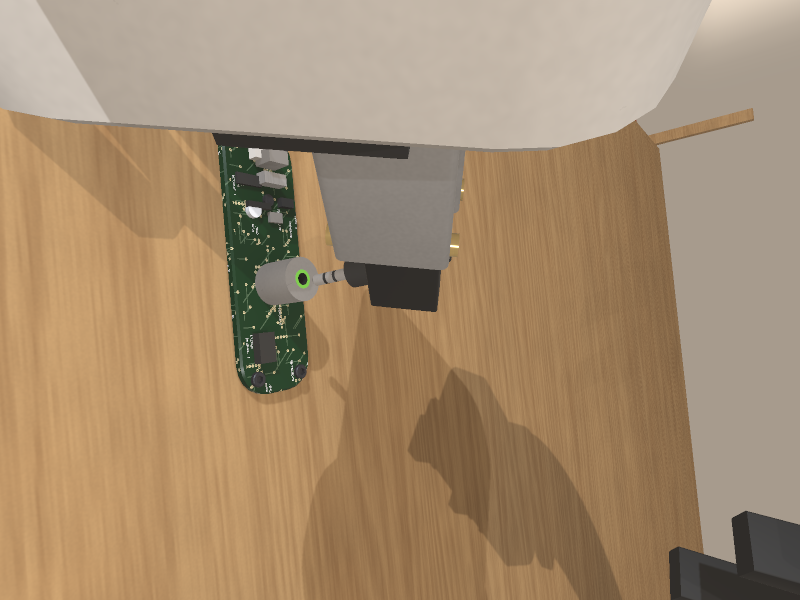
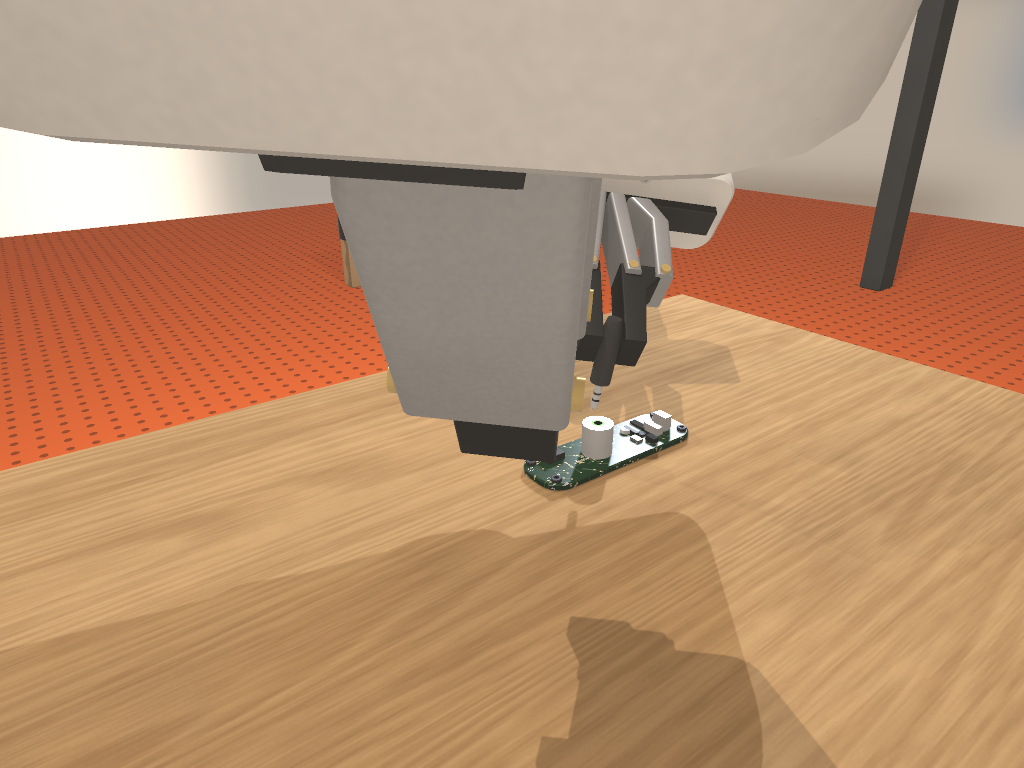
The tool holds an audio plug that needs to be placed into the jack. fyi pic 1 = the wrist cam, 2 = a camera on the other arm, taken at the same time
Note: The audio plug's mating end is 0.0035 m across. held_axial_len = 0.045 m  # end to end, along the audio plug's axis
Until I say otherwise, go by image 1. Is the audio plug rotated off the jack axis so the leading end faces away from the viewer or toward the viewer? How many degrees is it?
10° toward
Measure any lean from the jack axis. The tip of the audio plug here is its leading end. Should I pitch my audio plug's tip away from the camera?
Yes.
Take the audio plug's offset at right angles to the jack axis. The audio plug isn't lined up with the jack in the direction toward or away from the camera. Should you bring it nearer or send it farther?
Farther
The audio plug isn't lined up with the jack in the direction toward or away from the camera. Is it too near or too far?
Too near
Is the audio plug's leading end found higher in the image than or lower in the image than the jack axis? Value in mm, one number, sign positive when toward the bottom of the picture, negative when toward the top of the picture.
1.2
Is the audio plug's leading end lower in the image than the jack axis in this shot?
yes
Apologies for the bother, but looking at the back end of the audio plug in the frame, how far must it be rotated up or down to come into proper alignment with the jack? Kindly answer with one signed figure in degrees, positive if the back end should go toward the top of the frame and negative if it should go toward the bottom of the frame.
-3°
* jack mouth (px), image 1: (302, 278)
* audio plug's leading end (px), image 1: (315, 280)
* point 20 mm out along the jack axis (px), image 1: (348, 270)
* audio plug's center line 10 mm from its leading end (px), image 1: (341, 274)
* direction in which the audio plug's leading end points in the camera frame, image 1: [-0.88, 0.16, 0.46]
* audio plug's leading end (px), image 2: (593, 407)
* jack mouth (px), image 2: (598, 423)
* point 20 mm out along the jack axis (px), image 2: (600, 383)
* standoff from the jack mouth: 7.5 mm
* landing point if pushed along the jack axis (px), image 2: (593, 422)
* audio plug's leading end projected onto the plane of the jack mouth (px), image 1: (298, 283)
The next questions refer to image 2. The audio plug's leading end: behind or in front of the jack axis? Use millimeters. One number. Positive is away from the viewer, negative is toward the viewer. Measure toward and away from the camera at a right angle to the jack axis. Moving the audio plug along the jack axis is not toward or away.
0.4
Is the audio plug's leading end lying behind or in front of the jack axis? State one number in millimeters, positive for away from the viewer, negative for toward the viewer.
0.4
